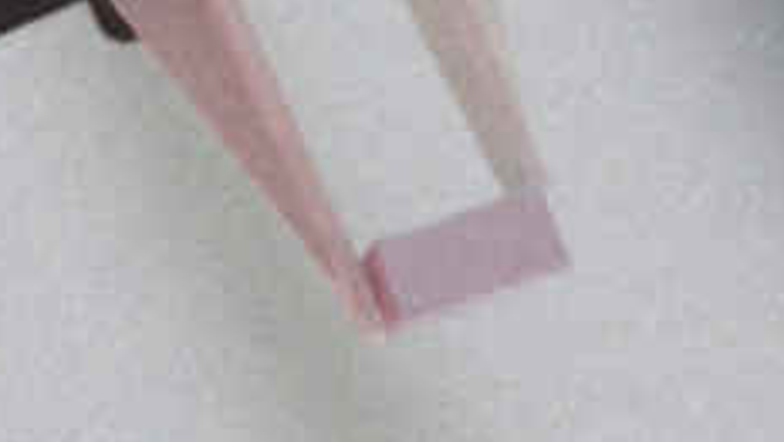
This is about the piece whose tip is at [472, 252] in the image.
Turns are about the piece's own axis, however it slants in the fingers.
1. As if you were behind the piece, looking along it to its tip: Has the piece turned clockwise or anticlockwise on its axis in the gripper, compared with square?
Anticlockwise
